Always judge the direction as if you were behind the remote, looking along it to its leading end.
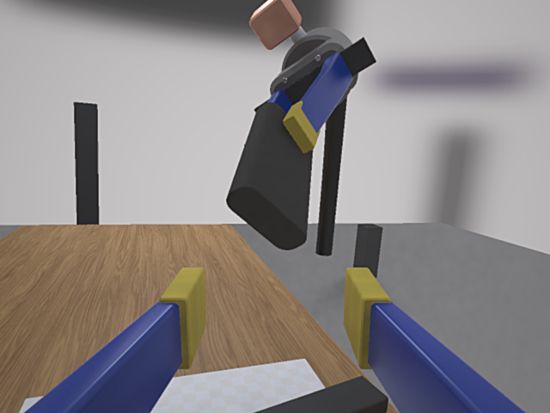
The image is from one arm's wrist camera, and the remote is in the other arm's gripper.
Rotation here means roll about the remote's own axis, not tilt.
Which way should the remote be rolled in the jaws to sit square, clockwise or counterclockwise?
counterclockwise
